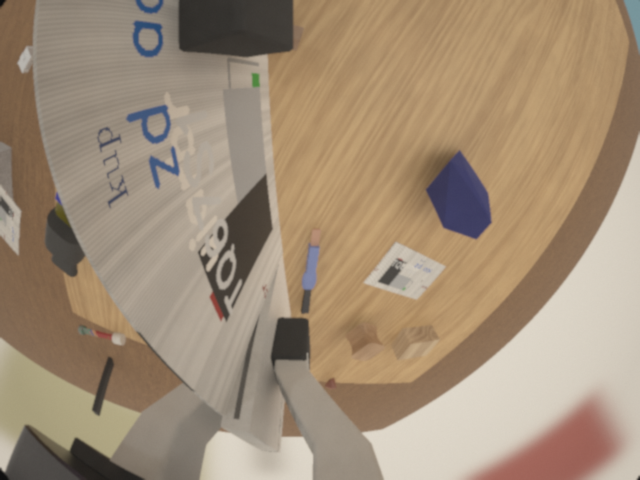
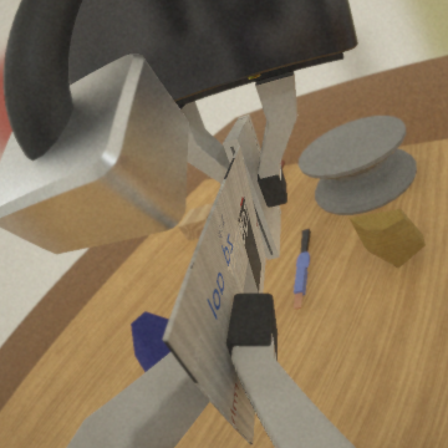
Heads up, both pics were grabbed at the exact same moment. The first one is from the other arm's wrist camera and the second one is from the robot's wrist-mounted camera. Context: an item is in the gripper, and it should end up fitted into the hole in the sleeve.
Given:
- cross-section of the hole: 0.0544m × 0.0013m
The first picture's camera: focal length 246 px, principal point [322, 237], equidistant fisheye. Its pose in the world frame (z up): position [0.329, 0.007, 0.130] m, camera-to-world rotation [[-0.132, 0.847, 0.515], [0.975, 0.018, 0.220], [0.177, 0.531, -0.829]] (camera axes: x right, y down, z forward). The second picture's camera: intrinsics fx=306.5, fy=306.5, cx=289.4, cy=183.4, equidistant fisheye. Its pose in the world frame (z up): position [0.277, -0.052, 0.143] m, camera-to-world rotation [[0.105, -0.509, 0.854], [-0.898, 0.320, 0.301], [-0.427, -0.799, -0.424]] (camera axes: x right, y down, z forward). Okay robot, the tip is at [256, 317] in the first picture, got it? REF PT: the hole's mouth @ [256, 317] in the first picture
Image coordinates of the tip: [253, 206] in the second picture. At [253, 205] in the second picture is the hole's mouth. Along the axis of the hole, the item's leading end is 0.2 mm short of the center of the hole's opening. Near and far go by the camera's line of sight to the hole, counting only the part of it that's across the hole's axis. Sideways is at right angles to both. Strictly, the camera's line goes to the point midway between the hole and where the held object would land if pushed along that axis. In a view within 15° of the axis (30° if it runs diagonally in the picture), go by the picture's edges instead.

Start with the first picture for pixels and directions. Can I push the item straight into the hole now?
No. Twist the item 7° counterclockwise, as seen from its back end. Then guide it straight in.

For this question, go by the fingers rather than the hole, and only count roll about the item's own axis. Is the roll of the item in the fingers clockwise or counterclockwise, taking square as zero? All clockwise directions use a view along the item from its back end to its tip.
Counterclockwise
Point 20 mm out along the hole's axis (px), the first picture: [239, 257]
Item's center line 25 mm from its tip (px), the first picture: [234, 236]
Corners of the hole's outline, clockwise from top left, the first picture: [270, 255], [273, 255], [240, 415], [234, 414]
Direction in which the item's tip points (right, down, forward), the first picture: [0.00, 0.83, 0.56]
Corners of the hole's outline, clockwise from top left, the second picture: [231, 149], [234, 148], [272, 252], [270, 253]
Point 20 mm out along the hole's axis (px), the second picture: [248, 233]
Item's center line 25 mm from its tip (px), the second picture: [246, 241]
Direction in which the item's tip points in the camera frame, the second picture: [-0.01, -0.44, 0.90]
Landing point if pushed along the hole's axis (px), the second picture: [253, 205]
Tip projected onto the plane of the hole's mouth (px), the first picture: [256, 317]
